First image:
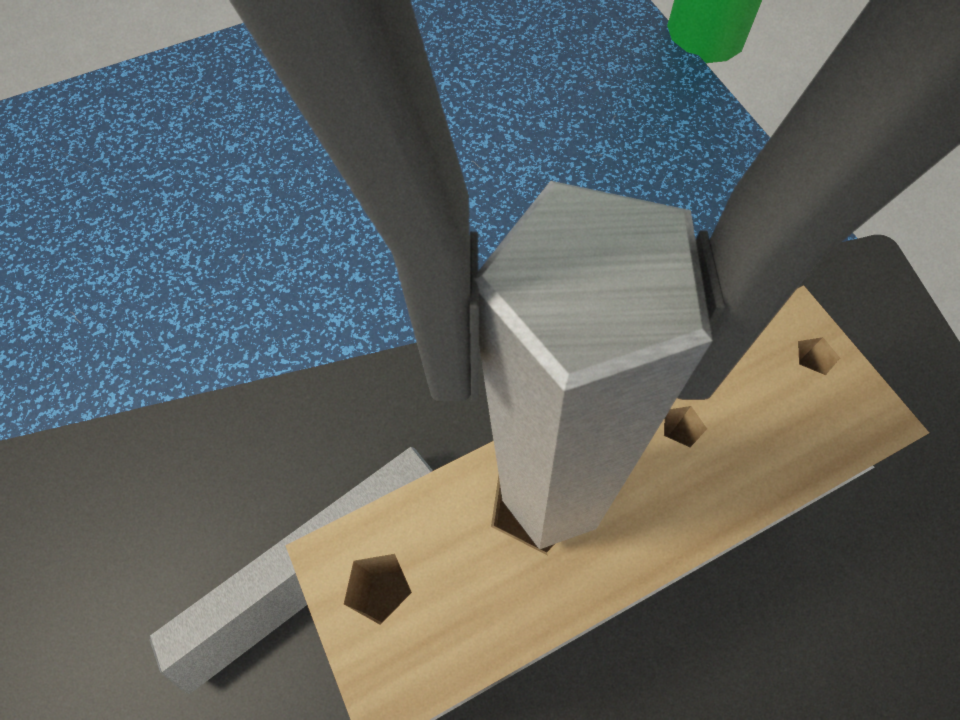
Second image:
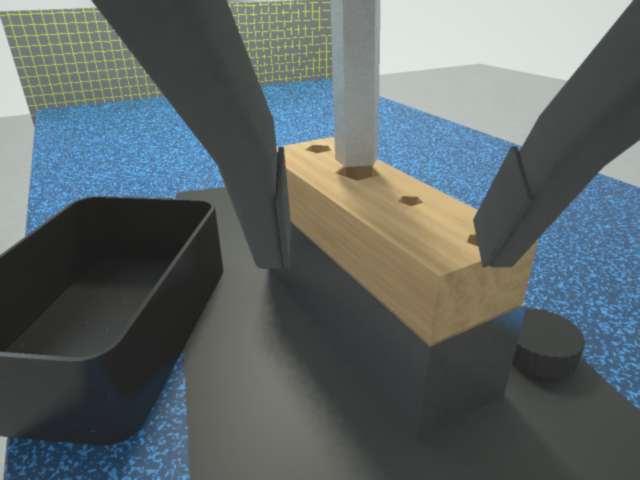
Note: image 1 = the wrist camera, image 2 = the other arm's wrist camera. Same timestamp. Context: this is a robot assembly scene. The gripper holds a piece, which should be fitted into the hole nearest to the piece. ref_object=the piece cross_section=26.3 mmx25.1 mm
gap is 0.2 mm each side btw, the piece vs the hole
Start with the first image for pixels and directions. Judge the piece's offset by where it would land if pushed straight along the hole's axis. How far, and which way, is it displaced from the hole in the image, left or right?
4 mm right

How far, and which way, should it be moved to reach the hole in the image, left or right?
4 mm left

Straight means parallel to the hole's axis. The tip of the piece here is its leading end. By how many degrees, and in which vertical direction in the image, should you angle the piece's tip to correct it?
2° down

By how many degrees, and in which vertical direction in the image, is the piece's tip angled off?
2° up

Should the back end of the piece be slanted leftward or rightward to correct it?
It should be slanted rightward.

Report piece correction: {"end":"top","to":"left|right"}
{"end":"top","to":"right"}

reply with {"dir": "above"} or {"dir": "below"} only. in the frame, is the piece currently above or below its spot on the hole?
{"dir": "below"}

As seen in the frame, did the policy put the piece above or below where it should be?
Below

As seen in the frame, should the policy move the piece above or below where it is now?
Above

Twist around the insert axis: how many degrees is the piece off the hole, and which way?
27°, clockwise
